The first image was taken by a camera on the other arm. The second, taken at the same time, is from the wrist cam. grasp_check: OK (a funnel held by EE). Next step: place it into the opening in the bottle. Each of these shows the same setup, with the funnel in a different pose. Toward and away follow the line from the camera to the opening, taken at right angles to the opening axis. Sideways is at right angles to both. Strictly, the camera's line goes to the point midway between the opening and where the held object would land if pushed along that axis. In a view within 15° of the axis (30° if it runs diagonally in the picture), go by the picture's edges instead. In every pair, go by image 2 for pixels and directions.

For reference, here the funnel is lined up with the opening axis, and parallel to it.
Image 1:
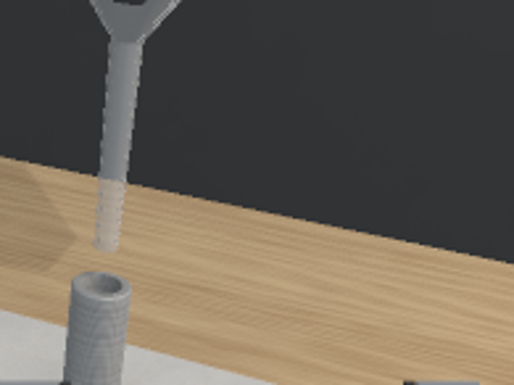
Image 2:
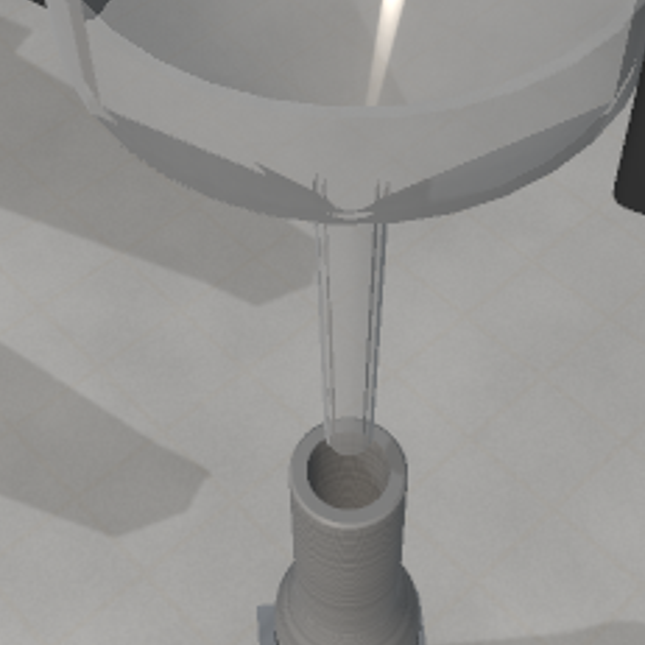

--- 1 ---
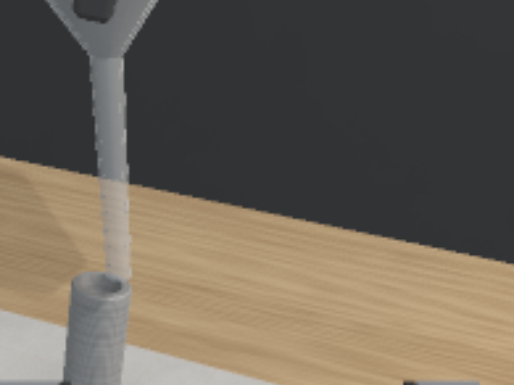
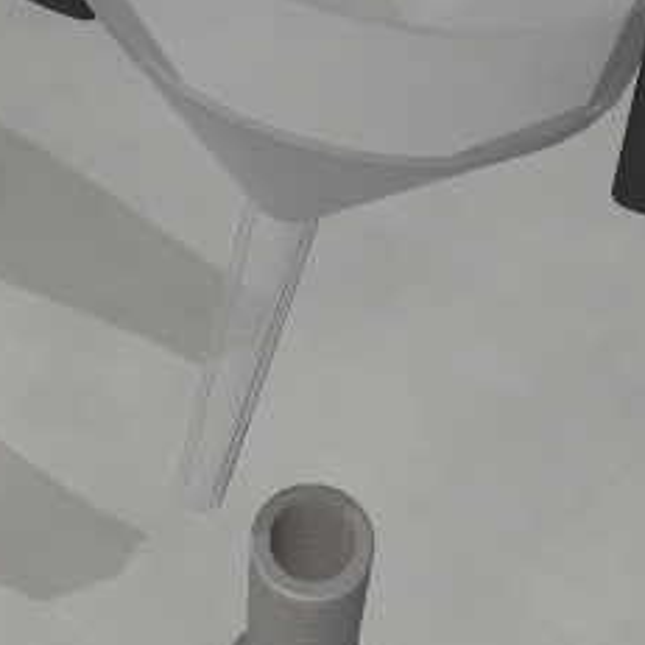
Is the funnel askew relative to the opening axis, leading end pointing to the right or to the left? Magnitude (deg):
9 degrees left
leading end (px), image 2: [199, 490]
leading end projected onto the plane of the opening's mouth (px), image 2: [200, 525]
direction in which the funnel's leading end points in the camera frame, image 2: [-0.21, 0.73, 0.65]
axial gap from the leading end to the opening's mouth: 7.7 mm

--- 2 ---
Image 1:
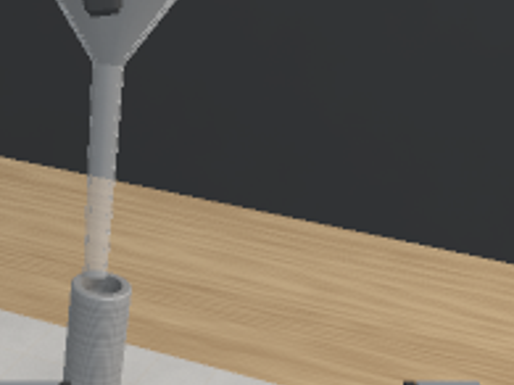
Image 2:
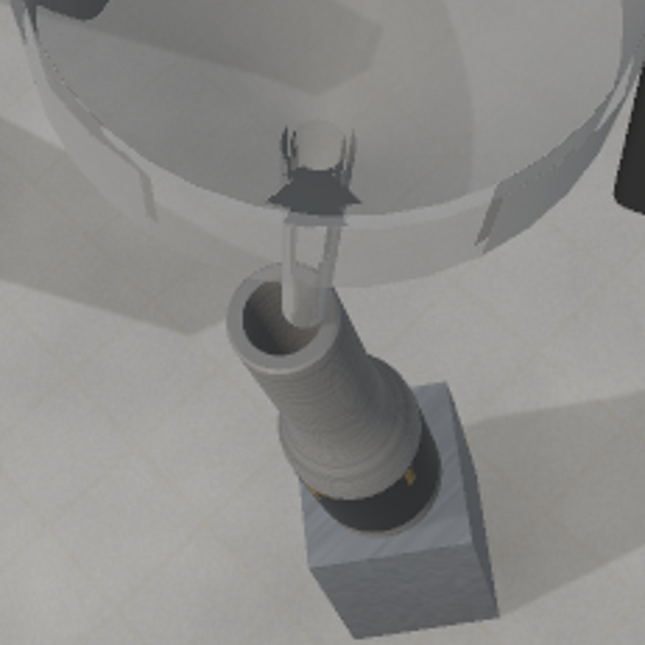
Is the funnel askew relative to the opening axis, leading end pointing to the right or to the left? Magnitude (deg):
10 degrees left
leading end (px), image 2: [304, 305]
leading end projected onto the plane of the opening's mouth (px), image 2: [306, 308]
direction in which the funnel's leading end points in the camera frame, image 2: [-0.03, 0.44, 0.90]
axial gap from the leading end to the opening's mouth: 0.7 mm
